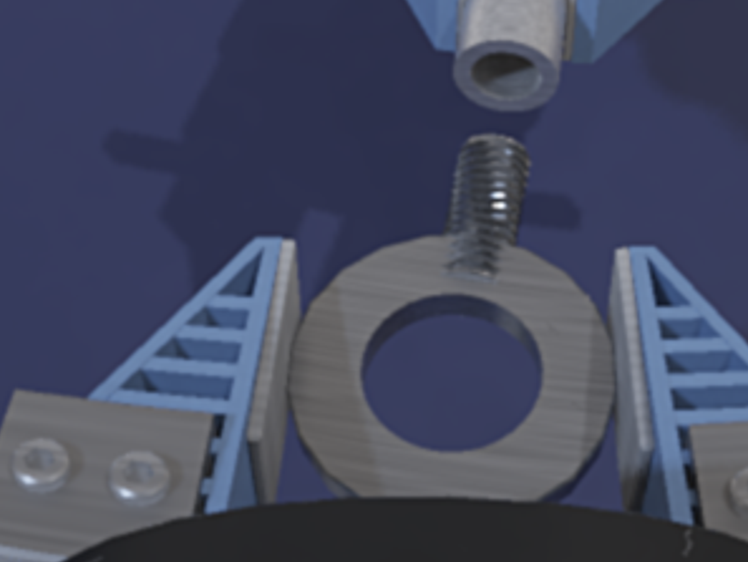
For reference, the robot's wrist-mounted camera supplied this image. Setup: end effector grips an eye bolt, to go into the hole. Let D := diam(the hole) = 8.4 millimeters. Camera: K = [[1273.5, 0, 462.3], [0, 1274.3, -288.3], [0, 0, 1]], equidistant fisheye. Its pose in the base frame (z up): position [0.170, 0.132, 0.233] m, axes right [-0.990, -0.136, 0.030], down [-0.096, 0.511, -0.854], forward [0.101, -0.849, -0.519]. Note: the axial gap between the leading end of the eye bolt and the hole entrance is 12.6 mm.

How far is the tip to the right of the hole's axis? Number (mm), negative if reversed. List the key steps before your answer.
Tip at x=495, y=154, hole at x=505, y=76
Gap along the axis ≈ 12.6 mm
Pushed straight in, it lands at x=508, y=72
Its miss has a component of 2.1 px right
Scale that way ≈ 8.54 px/mm
Offset = 2.1 / 8.54 = 0.2 mm
Answer: 0.2
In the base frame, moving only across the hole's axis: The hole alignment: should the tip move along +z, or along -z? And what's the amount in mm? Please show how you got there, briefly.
Move right ≈ -0.3 mm, along [-1.00, 0.00, -0.05]
Move to the far side ≈ 0.8 mm, along [0.05, 0.00, -1.00]
z: -0.3 × -0.05 + 0.8 × -1.0 = -0.8 mm
Answer: -z, 0.8 mm
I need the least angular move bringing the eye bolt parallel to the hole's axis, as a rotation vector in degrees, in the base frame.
[5, 0, 2]
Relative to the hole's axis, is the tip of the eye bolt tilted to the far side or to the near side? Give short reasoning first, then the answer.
If it were straight, the eye bolt would be seen about 51° from end-on
It's seen about 56° from end-on
Its back end leans 56 - 51 = 5° to the far side, so its tip points to the near side
Answer: near side
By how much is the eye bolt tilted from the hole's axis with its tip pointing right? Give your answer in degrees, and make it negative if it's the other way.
1
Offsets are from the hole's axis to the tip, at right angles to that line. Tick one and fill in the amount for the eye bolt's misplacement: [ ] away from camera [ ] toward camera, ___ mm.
Toward camera, 0.8 mm
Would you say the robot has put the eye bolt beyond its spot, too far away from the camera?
No
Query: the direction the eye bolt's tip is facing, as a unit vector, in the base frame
[-0.03, -1.00, 0.08]
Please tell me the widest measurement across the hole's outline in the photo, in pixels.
71 px
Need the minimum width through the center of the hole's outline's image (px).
47 px
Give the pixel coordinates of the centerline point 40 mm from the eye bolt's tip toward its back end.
x=429, y=491
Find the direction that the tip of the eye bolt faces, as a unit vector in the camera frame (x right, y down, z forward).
[0.17, -0.57, 0.80]
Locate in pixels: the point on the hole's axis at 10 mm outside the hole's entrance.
x=495, y=140
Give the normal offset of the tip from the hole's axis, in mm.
0.9 mm
